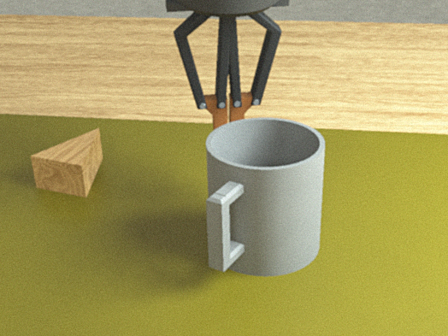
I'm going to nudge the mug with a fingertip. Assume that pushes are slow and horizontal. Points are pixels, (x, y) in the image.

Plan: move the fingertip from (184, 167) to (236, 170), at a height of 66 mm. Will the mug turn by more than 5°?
No
